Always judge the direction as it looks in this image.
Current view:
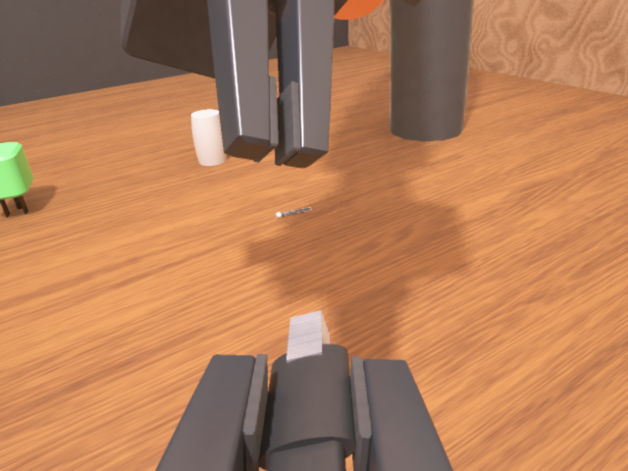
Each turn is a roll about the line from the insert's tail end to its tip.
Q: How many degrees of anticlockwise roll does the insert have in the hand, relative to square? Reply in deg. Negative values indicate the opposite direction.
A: 18
